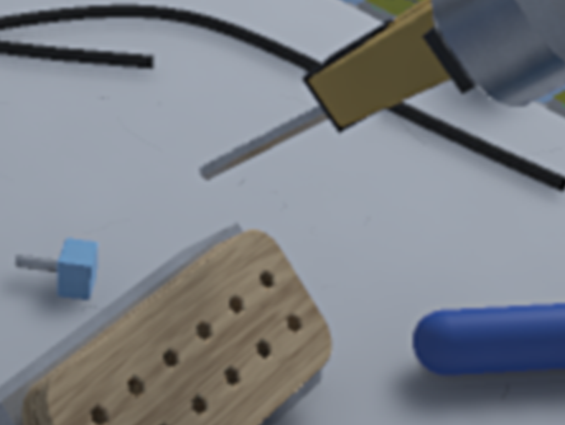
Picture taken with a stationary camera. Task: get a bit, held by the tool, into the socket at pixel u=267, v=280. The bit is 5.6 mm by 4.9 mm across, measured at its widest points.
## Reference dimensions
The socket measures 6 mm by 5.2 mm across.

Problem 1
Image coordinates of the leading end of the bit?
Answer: [204, 173]

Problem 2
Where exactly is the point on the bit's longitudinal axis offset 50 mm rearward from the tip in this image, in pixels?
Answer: [309, 119]

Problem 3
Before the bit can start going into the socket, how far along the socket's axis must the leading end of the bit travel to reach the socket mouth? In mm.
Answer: 1 mm

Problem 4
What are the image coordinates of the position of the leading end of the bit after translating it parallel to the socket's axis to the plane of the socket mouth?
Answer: [202, 174]

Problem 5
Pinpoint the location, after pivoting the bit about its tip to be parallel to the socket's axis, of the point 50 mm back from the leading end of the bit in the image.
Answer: [308, 117]

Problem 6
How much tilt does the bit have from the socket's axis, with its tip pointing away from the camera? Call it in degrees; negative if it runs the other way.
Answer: 0

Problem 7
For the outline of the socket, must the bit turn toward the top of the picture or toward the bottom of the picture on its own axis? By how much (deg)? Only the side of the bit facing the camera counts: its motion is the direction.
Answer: Can't tell exactly from this view: somewhere between 39° up and 8° down. I'd look again from closer, or from another side.

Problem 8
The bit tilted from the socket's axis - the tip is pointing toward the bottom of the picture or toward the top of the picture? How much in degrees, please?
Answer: Up, 1°

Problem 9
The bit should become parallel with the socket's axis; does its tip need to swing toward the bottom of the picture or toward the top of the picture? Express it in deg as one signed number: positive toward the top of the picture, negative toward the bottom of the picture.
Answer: -1

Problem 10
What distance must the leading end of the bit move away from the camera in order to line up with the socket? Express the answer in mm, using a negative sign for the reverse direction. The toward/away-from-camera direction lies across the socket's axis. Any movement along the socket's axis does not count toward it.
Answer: 5

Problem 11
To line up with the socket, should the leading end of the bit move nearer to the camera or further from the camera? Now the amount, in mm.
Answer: Further, 5 mm

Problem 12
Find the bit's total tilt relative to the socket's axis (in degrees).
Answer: 1°
